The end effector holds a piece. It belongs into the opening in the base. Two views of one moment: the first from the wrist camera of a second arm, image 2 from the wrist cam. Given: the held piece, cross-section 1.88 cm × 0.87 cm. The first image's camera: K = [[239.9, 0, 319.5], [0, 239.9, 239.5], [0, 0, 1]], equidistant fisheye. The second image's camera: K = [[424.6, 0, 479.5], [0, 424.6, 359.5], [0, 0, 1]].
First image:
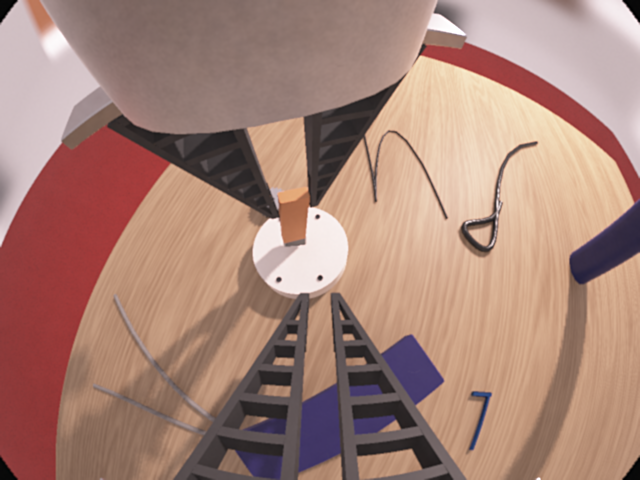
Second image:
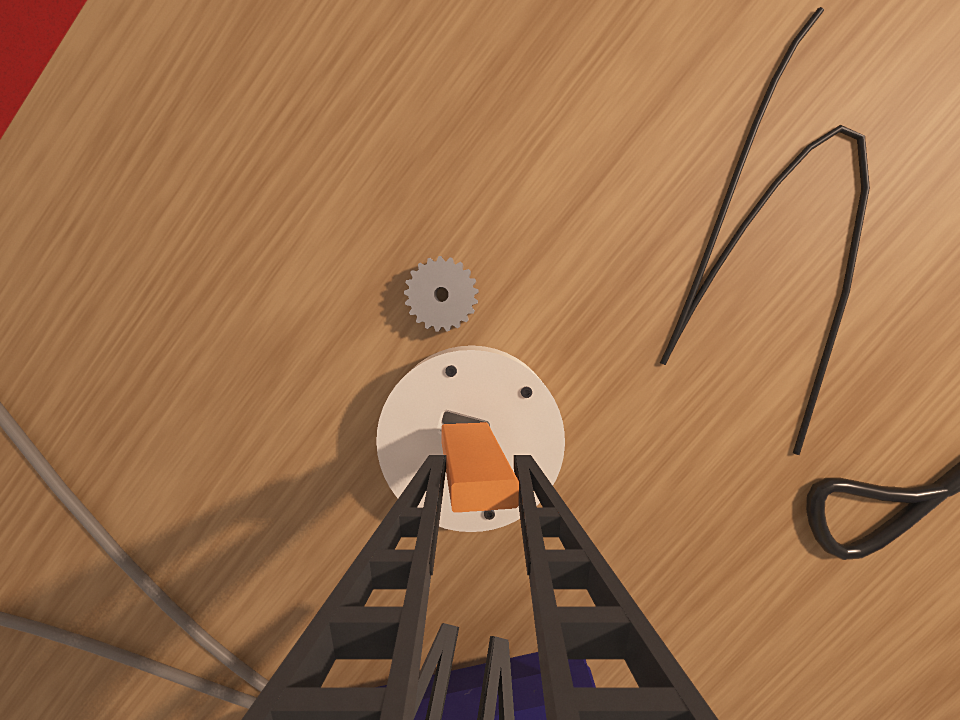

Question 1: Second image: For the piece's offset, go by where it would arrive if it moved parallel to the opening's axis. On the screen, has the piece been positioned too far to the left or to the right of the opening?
It has been positioned too far to the right.
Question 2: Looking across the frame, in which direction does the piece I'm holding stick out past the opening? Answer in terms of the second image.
To the right.
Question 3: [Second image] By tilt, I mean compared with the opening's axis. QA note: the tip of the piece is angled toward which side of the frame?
Left
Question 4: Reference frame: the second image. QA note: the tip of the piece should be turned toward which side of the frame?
Right
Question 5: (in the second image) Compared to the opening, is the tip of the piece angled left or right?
Left.
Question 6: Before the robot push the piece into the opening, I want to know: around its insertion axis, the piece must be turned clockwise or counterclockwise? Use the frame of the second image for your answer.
Clockwise
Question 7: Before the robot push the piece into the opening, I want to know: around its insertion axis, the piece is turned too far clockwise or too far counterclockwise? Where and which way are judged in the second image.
Too far counterclockwise
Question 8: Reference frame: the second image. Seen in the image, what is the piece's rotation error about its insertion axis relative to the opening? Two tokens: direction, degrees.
anticlockwise 16
